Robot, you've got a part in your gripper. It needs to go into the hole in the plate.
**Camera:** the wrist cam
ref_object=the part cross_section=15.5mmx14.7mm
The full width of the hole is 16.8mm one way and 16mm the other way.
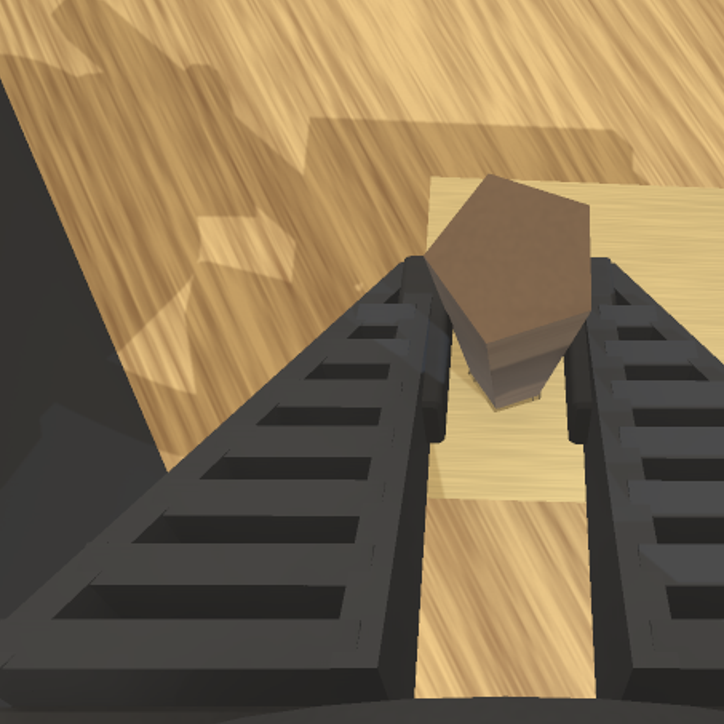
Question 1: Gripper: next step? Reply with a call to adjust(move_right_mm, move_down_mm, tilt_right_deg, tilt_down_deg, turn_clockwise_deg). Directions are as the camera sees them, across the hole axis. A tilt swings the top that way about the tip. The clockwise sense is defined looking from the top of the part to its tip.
adjust(0.1, 0.1, 1, -1, 1)
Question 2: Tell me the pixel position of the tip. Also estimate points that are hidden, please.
(508, 372)
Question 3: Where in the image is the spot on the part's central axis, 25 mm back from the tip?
(509, 359)
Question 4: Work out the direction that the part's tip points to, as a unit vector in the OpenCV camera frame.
[-0.02, 0.25, 0.97]
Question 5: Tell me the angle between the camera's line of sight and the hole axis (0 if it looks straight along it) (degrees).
7
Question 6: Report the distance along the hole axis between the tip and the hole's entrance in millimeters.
Hard to tell when looking along the axis: probably 0 to 4 mm. A look from the side would help.
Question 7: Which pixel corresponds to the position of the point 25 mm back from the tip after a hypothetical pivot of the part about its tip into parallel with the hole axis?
(512, 355)
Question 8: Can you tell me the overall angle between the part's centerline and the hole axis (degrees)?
2
